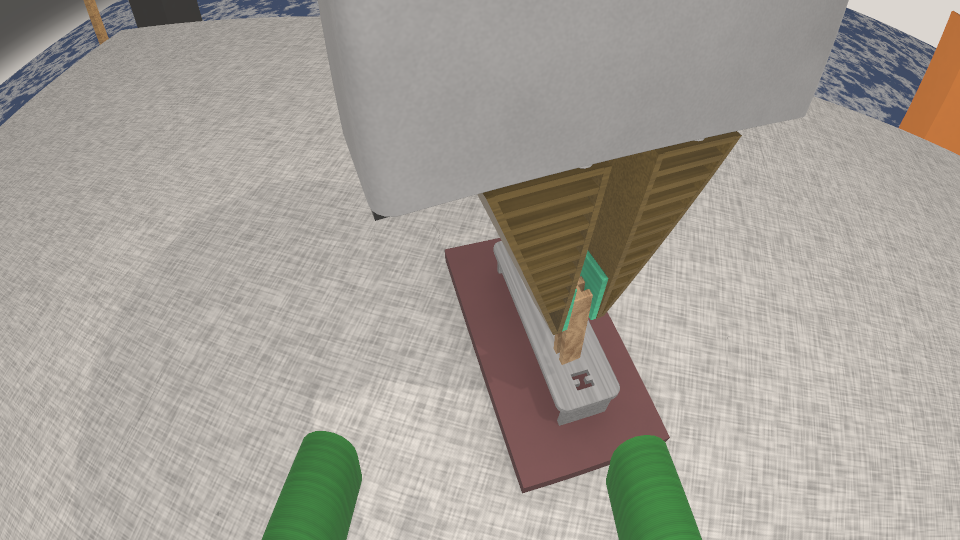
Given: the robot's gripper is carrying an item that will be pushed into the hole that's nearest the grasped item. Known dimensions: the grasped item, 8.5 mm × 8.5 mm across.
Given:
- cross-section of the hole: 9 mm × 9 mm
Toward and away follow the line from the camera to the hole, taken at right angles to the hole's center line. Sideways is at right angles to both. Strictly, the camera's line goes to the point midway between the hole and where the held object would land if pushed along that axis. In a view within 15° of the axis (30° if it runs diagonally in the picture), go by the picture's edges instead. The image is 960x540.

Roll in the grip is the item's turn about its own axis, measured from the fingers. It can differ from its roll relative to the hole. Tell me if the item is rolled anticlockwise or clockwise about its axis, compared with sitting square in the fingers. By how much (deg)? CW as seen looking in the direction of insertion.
2.6 degrees clockwise
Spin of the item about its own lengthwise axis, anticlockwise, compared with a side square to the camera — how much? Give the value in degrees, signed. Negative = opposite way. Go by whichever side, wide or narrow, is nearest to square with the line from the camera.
+32.7
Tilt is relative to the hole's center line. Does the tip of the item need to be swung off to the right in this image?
No.
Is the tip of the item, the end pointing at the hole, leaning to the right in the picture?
Yes
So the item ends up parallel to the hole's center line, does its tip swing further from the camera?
No
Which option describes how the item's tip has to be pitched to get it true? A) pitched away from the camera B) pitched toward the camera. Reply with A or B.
B
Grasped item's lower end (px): (566, 353)
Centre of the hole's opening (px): (582, 379)
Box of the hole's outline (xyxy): [570, 369, 594, 389]
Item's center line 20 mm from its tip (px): (570, 331)
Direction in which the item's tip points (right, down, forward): [0.08, 0.58, 0.81]
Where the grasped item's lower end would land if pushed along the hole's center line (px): (559, 380)
